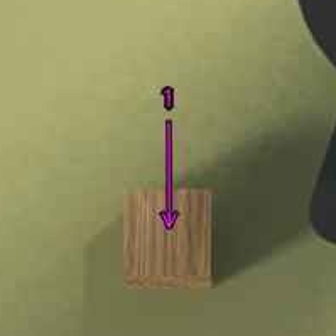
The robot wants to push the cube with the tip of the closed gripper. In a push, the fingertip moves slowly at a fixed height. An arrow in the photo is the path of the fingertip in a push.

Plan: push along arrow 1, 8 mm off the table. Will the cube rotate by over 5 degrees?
No.
